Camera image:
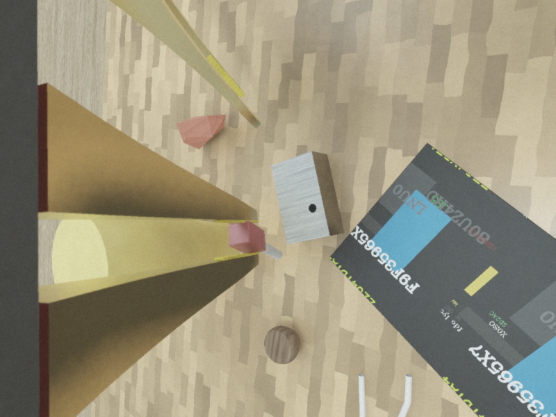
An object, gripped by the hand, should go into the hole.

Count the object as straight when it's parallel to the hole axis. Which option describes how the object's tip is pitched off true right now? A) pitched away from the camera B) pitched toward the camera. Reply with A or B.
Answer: A
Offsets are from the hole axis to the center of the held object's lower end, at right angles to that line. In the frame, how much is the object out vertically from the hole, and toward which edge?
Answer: 26.8 mm, toward the bottom edge
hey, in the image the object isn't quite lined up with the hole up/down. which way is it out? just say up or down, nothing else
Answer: down
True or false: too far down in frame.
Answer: True
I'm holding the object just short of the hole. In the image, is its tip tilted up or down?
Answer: Down
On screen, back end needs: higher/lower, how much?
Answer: Lower, 17°
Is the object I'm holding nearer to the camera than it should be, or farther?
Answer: It's farther than it should be.
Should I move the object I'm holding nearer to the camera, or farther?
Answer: I should move it nearer.
